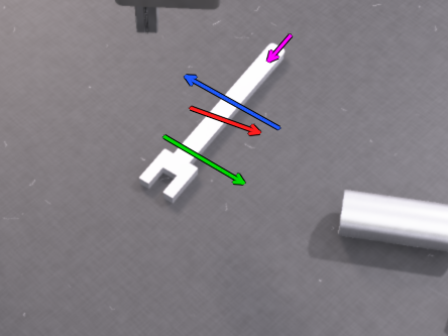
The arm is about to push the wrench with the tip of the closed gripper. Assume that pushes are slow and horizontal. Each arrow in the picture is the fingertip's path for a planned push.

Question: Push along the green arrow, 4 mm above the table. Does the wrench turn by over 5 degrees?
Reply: Yes.
